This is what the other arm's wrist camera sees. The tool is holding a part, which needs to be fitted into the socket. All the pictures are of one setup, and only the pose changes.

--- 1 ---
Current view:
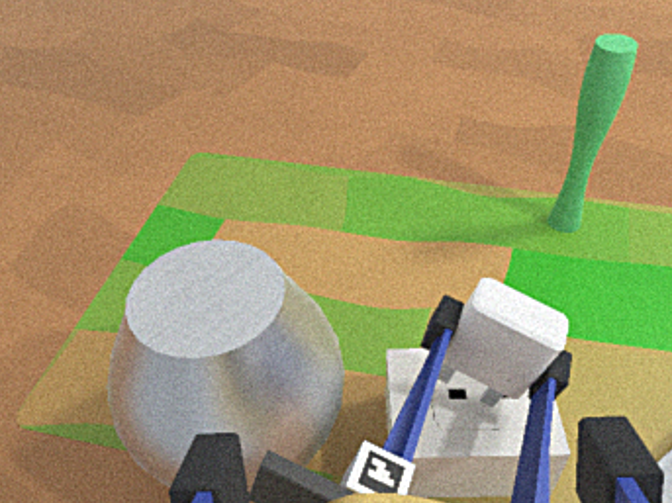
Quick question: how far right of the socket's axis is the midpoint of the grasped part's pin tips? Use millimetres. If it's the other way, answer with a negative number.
-8

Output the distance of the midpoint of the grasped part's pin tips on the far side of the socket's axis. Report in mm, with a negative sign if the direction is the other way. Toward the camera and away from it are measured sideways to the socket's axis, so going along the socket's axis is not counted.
-3

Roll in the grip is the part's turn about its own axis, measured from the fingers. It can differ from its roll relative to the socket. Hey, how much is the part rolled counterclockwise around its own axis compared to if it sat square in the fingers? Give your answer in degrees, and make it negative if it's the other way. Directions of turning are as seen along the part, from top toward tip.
-2.5

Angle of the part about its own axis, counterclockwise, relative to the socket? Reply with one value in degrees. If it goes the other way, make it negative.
-23.5
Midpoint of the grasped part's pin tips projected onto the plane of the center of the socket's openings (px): [463, 394]

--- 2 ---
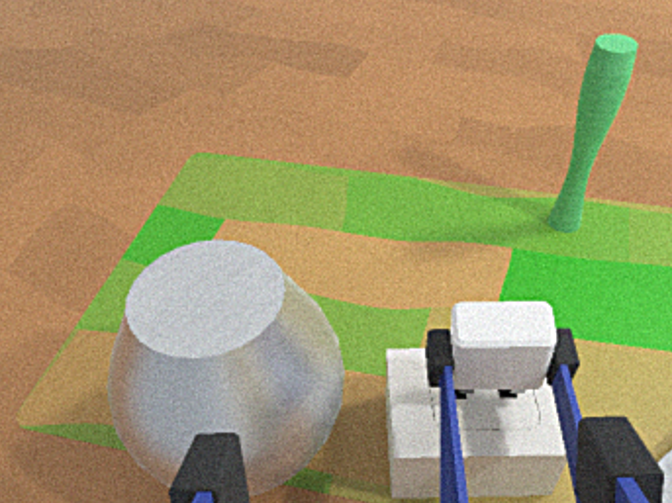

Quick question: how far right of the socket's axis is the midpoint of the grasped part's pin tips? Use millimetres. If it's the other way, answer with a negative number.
3

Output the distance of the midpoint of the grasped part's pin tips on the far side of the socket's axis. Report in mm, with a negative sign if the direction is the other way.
2

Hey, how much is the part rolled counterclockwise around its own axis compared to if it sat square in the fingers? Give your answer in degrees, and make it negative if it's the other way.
-2.7

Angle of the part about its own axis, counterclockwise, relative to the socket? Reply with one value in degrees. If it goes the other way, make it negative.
-3.9
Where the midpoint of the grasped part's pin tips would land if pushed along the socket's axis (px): [491, 391]

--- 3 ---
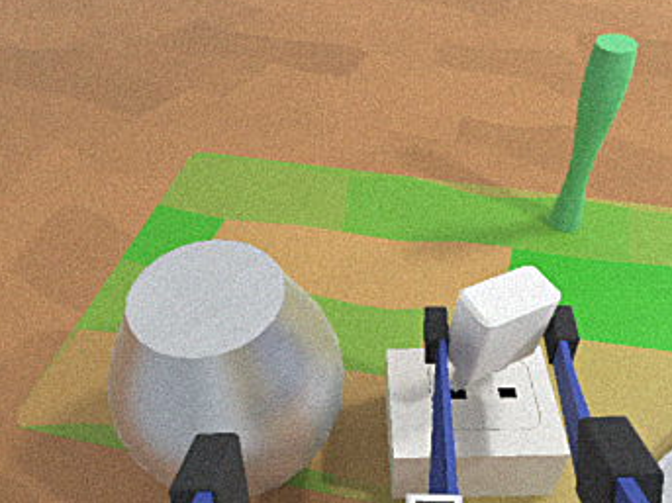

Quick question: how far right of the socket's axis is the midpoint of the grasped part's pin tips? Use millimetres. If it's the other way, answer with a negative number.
-3

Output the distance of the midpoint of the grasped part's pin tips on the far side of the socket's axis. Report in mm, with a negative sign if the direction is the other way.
3

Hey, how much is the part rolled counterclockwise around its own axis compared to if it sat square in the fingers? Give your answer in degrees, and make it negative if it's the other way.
30.7

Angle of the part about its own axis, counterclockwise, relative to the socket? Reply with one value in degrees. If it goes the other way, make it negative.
27.3
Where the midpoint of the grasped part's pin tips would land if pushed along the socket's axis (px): [476, 385]

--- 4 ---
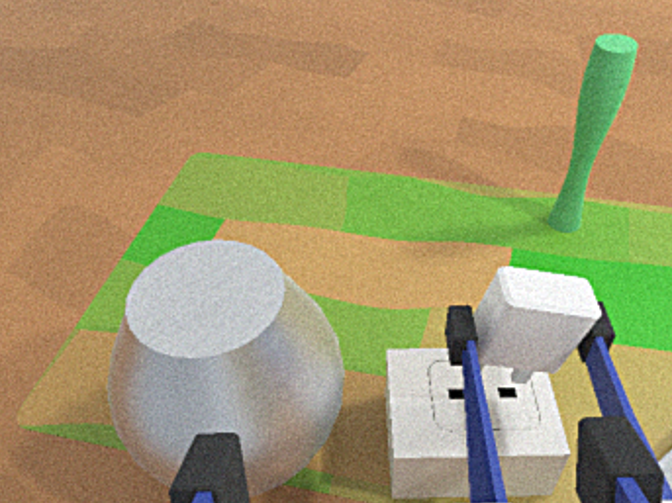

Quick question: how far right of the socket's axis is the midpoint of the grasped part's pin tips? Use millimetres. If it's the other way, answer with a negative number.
3

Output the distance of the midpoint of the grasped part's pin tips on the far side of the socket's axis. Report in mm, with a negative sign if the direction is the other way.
-1

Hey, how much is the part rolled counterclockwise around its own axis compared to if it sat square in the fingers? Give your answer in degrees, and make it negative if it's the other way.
0.1

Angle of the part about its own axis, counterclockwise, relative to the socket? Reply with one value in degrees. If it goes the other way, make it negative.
0.0
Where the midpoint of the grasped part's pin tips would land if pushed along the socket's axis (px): [488, 396]

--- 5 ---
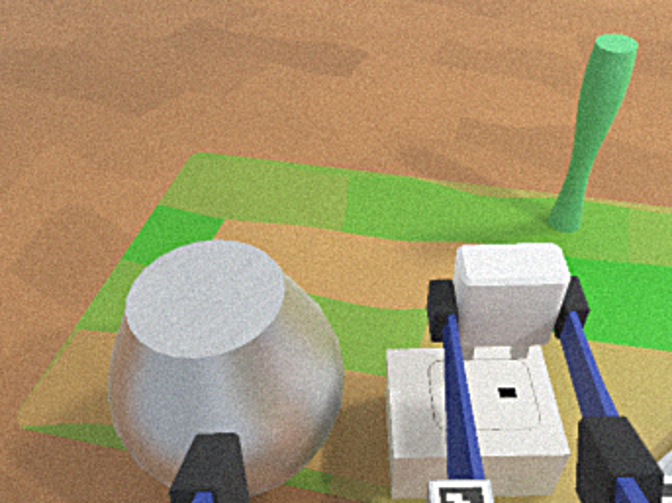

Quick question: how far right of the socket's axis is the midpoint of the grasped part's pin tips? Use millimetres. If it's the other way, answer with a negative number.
0

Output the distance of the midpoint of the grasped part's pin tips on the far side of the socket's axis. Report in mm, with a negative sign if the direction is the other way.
0

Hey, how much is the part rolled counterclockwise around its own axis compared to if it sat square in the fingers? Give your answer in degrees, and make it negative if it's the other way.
0.0

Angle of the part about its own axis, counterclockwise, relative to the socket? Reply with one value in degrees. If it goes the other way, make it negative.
0.0
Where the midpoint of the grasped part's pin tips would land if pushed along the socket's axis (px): [482, 393]

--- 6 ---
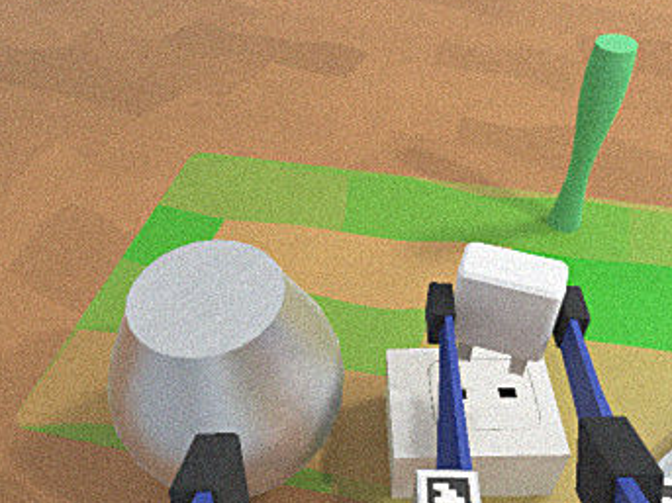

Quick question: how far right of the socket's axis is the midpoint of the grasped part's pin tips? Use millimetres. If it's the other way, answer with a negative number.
0

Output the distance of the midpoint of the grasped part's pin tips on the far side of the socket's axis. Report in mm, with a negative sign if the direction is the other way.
0

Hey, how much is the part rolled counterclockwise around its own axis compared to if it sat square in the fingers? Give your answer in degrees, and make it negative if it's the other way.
-17.8

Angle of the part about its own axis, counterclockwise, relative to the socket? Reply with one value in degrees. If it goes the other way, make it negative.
-20.4
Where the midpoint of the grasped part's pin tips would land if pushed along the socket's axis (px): [482, 393]

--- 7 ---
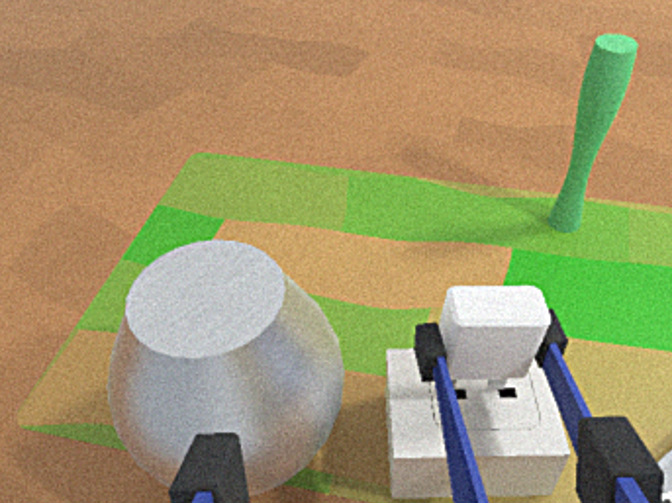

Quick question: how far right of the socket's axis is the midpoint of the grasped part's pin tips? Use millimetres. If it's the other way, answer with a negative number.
-6

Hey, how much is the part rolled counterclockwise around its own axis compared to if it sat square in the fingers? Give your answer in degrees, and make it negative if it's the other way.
-4.2

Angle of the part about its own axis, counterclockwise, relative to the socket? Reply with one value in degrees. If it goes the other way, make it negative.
2.5
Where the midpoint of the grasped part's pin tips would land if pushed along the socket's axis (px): [469, 391]

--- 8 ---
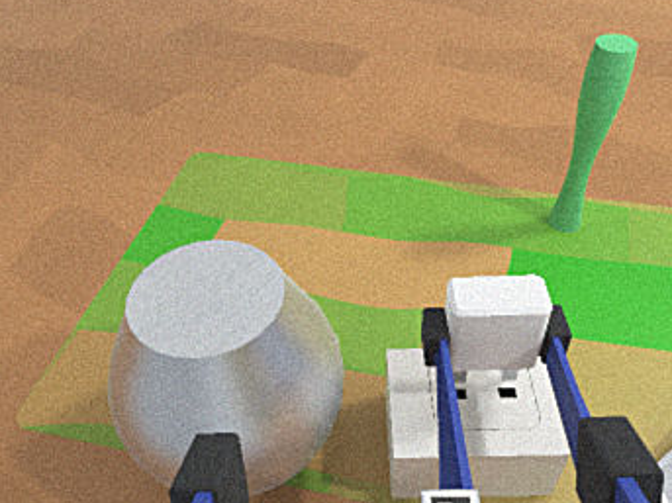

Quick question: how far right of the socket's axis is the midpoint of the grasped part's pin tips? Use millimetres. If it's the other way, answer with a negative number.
-1

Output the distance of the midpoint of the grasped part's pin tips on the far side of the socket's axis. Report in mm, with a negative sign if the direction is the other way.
4

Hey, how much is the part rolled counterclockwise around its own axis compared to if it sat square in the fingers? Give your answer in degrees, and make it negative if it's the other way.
0.0

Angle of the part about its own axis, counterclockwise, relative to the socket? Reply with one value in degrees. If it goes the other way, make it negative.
0.0
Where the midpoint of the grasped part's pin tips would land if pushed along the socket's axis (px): [481, 385]
